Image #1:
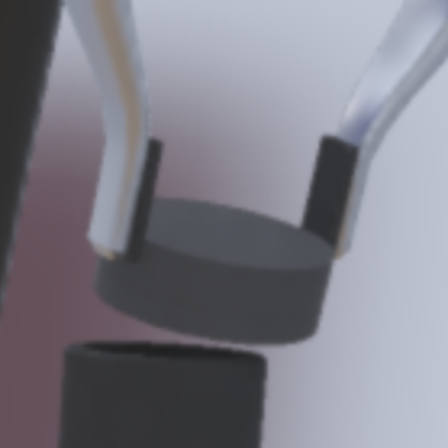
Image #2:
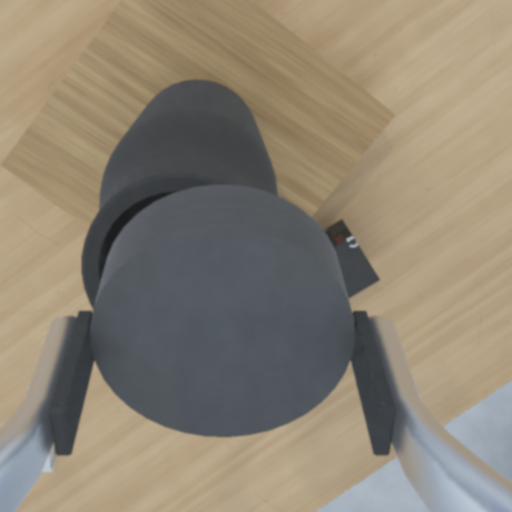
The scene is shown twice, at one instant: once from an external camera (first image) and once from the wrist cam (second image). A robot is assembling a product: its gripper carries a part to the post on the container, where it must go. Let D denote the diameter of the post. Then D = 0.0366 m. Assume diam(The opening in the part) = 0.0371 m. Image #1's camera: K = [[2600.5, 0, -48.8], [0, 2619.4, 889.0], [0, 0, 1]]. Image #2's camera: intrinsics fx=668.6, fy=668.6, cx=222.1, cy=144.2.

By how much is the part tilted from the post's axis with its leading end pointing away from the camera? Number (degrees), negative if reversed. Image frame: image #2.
-14

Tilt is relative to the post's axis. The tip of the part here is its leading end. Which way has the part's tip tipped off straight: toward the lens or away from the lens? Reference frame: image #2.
Toward the lens, by 14°.

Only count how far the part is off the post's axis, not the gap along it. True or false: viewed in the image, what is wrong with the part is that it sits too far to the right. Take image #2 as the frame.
True

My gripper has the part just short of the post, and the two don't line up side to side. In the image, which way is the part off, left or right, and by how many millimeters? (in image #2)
Right, 7.9 mm
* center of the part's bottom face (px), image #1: (205, 307)
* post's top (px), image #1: (165, 350)
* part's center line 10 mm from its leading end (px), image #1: (217, 252)
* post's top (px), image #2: (179, 269)
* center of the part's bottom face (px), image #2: (222, 287)
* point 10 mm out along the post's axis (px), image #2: (176, 291)
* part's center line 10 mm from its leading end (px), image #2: (222, 326)
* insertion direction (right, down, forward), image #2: [-0.01, -0.19, 0.98]
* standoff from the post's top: 7.6 mm
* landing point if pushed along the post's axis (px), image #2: (222, 271)
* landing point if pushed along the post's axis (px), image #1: (202, 350)

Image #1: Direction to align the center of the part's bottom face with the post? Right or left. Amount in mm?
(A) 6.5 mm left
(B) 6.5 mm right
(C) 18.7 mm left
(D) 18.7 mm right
A
